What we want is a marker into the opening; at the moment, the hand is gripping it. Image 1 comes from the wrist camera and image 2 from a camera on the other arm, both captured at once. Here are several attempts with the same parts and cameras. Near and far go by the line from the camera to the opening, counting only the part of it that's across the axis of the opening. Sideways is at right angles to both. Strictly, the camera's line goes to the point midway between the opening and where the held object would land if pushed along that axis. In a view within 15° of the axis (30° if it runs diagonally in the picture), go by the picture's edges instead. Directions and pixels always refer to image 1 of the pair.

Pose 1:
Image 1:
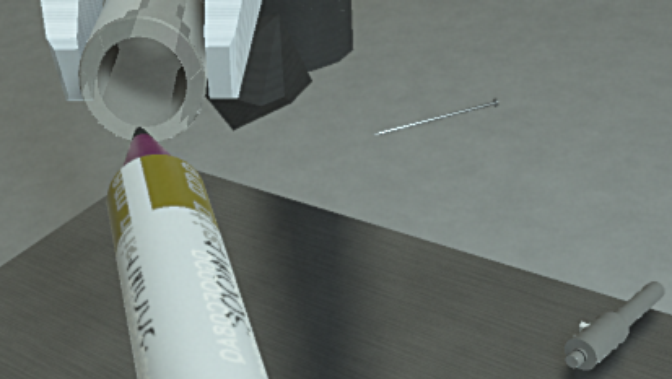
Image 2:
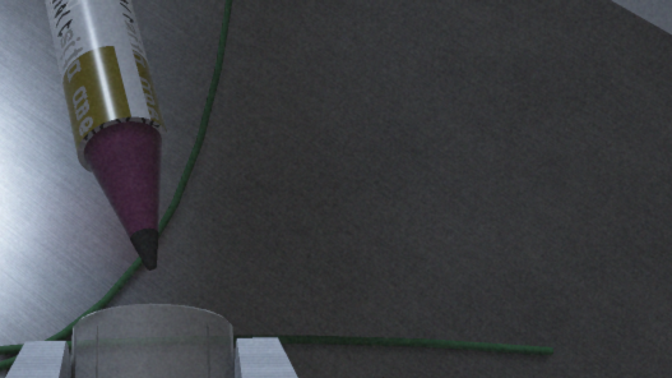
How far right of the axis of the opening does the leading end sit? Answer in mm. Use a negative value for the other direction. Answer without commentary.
2

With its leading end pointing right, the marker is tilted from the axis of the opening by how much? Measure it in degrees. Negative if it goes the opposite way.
-13.1
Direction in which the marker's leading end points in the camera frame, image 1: [-0.20, -0.68, 0.70]

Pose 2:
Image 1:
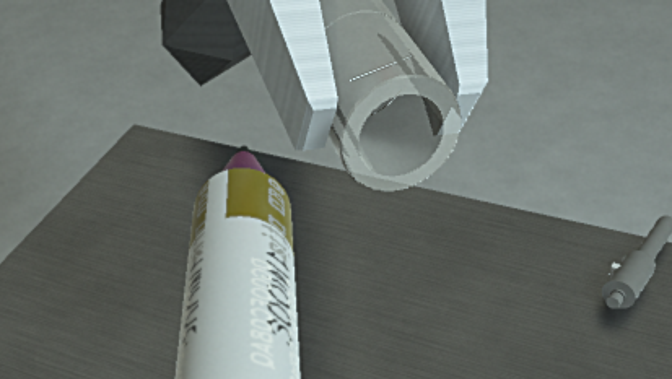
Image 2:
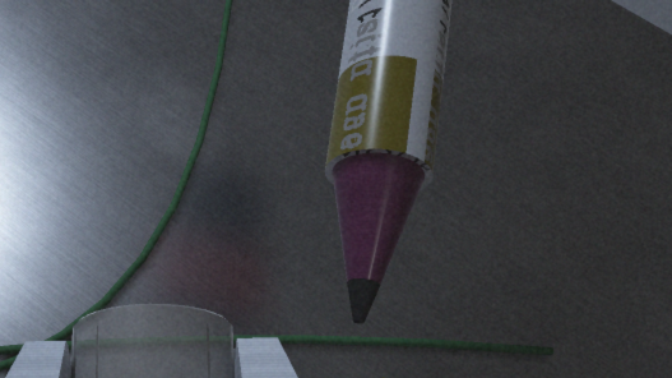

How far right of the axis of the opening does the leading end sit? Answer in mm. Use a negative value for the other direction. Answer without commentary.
-27

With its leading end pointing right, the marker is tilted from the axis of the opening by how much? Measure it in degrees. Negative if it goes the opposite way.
8.4
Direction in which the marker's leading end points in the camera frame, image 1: [0.01, -0.66, 0.75]

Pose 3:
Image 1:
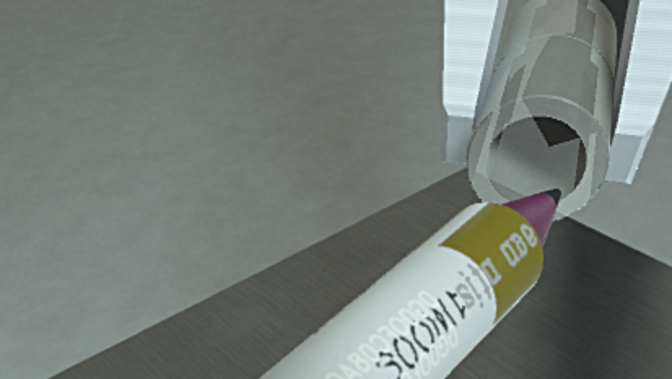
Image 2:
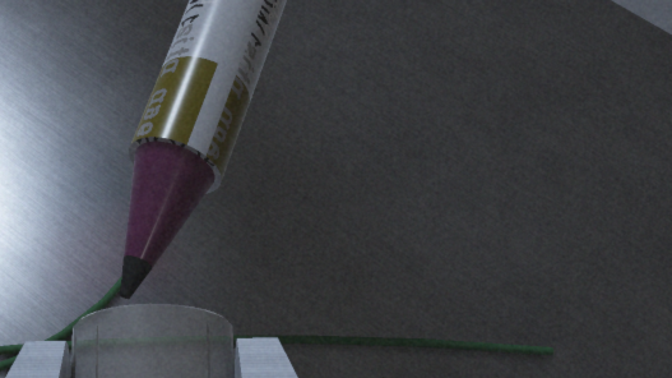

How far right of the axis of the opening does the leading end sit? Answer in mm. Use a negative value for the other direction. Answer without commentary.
4

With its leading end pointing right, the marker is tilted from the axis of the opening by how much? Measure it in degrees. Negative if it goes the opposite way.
19.6
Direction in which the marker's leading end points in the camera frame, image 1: [0.61, -0.53, 0.59]
